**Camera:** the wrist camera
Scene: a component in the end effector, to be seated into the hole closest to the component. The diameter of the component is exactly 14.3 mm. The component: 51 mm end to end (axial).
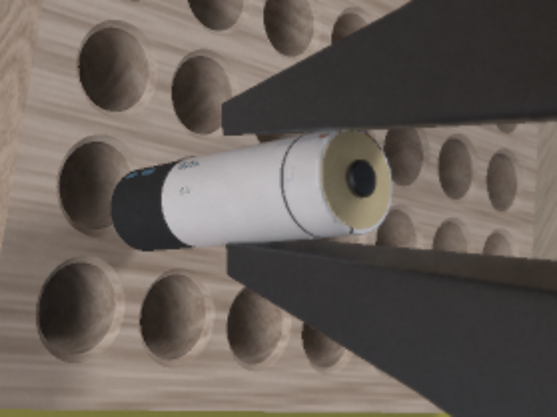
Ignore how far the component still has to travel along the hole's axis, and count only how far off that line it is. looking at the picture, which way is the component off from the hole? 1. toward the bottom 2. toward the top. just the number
1

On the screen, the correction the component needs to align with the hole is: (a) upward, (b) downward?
(a) upward

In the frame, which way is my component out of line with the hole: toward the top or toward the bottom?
bottom

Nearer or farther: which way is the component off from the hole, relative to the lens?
Farther

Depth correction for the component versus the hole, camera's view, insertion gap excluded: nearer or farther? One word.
nearer

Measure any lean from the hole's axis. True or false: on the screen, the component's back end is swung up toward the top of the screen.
True

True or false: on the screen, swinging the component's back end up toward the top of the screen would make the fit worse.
True

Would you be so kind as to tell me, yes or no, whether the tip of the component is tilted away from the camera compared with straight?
Yes
